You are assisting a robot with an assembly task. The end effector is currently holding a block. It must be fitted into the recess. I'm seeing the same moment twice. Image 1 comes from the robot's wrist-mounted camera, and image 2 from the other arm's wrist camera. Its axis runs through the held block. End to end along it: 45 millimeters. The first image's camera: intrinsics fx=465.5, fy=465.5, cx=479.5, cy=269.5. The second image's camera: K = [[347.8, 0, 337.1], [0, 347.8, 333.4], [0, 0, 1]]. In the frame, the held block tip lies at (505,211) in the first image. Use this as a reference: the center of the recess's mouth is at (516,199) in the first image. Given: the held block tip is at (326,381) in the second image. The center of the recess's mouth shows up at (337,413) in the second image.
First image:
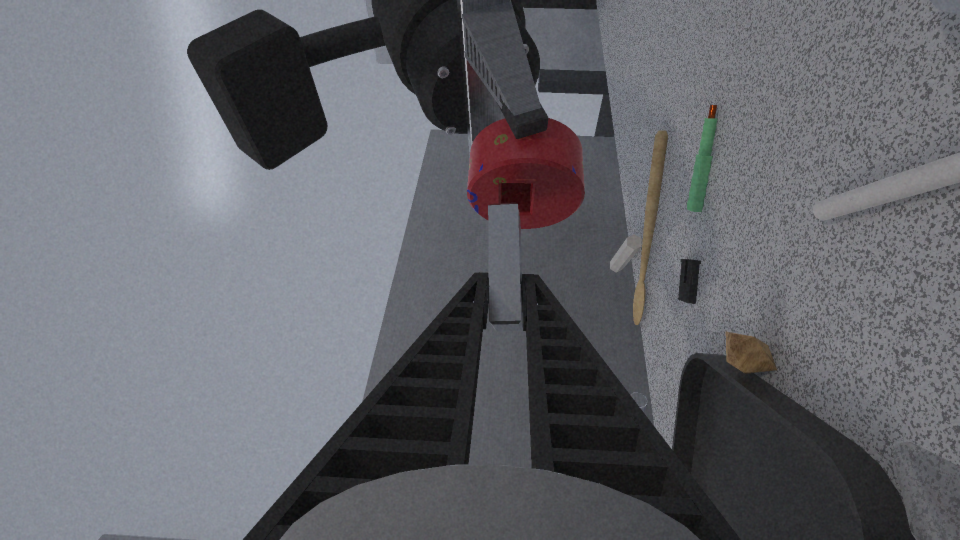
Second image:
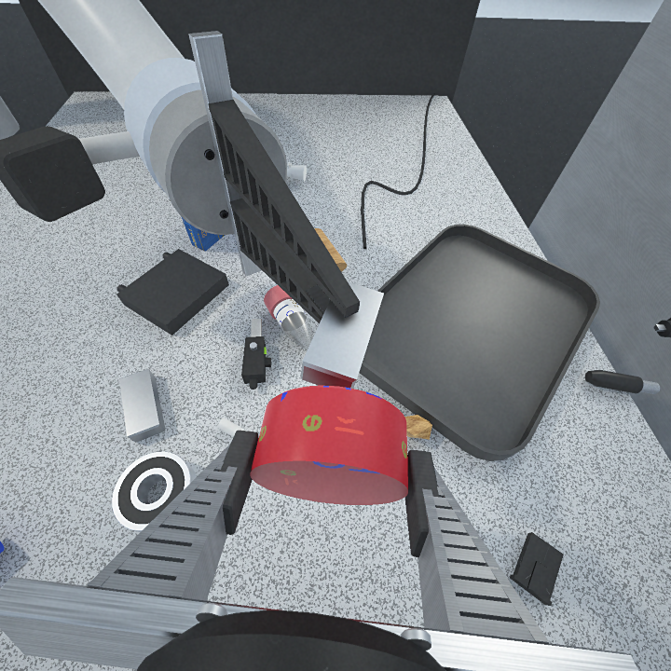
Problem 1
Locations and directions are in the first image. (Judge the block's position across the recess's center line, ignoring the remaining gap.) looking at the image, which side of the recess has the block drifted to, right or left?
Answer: left
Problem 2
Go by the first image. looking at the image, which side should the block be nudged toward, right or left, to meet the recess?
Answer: right
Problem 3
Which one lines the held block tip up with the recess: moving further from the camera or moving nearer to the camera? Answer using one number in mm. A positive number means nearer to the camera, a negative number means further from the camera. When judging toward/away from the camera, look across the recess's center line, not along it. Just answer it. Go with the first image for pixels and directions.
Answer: -5.0
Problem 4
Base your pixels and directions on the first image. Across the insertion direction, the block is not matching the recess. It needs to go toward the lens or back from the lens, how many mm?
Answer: Back from the lens, 5.0 mm.
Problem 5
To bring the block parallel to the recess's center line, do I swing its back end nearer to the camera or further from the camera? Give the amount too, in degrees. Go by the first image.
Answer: Nearer, 11°
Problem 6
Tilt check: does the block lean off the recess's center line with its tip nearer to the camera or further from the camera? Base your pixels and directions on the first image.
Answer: Nearer
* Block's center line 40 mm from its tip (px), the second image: (356,302)
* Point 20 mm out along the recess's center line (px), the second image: (343,362)
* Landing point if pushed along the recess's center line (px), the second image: (323,406)
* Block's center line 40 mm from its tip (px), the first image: (507,314)
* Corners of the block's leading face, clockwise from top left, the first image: (491,203), (515,202), (517,219), (495,220)
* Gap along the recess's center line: 9.3 mm
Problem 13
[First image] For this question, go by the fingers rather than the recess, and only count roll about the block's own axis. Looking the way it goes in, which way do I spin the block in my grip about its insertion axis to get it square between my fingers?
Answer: Clockwise
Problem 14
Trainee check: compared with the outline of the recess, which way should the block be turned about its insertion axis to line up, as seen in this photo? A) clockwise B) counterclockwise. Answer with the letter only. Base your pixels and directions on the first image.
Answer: A
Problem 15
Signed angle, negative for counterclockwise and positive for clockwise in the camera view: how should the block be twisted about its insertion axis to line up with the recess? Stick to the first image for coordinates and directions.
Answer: 5°
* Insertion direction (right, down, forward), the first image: [0.06, -0.89, 0.45]
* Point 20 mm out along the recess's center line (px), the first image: (515,242)
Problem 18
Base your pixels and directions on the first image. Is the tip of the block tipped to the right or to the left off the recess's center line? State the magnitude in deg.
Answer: Left, 3°
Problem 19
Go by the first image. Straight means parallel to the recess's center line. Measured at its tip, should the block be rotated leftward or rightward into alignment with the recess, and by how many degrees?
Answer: Rightward, 3°
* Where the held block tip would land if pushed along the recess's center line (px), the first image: (505,192)
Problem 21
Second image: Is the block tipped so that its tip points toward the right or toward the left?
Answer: Its tip points toward the left.
